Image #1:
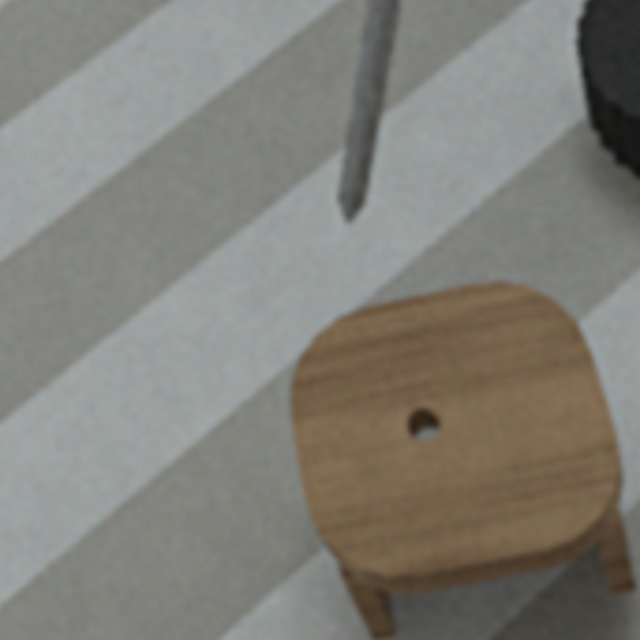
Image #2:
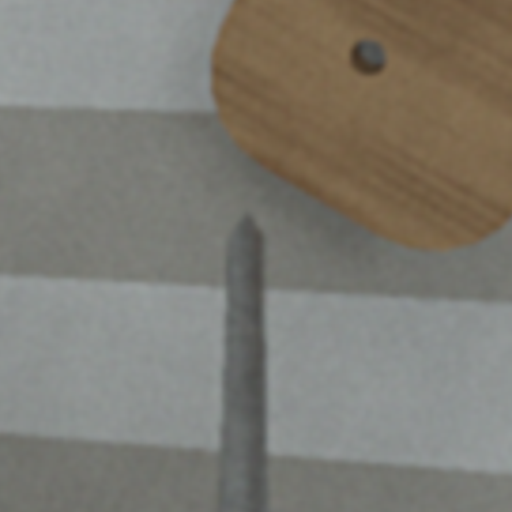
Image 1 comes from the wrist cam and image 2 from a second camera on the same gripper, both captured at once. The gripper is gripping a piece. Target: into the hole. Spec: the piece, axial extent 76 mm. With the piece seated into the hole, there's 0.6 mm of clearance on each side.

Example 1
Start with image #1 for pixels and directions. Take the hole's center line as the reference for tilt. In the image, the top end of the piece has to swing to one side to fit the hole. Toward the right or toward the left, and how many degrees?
Toward the left, 16°
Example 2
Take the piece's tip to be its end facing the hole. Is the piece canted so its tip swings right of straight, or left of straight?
Left
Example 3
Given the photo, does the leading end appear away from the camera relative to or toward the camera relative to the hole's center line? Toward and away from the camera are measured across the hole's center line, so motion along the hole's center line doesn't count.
toward
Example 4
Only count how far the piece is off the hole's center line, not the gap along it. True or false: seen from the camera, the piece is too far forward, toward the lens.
True
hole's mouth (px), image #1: (423, 424)
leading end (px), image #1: (347, 223)
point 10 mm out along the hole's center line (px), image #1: (409, 385)
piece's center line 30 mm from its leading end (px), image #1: (380, 28)
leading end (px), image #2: (246, 215)
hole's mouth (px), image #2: (368, 57)
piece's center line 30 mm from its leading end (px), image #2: (244, 448)
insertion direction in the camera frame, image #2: [0.23, -0.11, 0.97]
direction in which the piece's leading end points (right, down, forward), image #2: [-0.01, -0.25, 0.97]
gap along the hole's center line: 48 mm
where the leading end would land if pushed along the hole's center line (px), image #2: (359, 70)
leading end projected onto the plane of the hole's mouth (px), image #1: (425, 438)
